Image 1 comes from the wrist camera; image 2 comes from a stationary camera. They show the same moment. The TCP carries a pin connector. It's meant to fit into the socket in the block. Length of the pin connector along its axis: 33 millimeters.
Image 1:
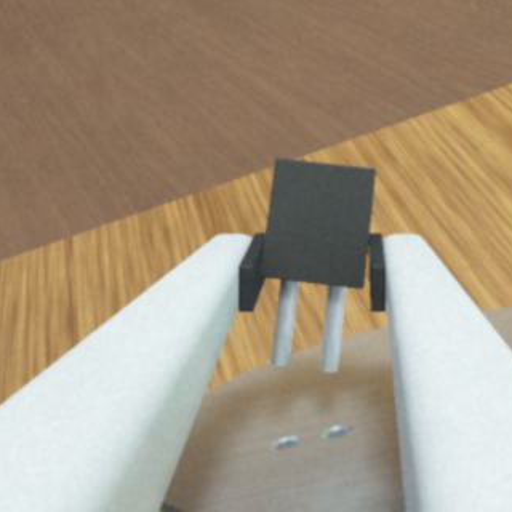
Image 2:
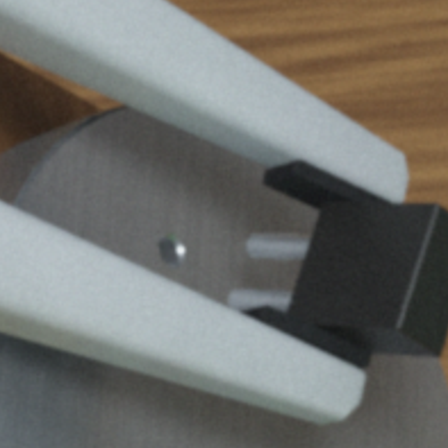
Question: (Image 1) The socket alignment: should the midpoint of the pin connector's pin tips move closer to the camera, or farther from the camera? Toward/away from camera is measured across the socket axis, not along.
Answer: Closer
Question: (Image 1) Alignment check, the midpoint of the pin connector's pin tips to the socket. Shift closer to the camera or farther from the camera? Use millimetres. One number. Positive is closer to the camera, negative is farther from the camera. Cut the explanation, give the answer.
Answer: 5
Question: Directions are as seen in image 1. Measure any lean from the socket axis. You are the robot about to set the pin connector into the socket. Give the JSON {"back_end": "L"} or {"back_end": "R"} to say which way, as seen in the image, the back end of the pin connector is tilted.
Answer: {"back_end": "R"}
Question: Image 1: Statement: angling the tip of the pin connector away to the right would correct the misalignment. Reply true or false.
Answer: true
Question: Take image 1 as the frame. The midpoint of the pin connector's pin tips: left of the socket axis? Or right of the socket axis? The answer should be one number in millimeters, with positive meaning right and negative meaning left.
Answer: 1
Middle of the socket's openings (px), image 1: (311, 437)
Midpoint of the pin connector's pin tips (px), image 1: (303, 366)
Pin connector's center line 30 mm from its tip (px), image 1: (325, 179)
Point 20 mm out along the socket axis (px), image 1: (289, 302)
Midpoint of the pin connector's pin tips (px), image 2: (245, 273)
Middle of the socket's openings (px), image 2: (169, 277)
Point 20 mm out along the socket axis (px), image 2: (288, 238)
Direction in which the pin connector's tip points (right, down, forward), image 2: [-0.58, -0.04, 0.81]
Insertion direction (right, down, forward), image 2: [-0.64, 0.24, 0.73]
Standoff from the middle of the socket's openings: 9 mm
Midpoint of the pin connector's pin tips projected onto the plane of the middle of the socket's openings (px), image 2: (192, 290)
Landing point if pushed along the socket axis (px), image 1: (313, 426)
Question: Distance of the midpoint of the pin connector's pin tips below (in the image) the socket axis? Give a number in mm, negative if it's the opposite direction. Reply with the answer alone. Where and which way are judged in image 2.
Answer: 3
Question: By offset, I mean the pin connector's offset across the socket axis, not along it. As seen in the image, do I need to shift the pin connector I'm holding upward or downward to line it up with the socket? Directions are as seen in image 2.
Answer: upward
